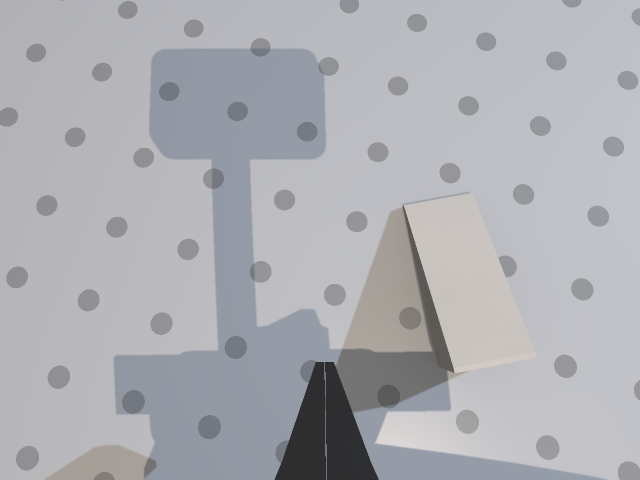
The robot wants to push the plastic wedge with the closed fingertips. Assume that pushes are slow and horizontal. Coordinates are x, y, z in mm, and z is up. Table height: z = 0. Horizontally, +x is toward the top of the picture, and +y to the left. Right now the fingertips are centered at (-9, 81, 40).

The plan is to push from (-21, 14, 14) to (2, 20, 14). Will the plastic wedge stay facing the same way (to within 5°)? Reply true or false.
true
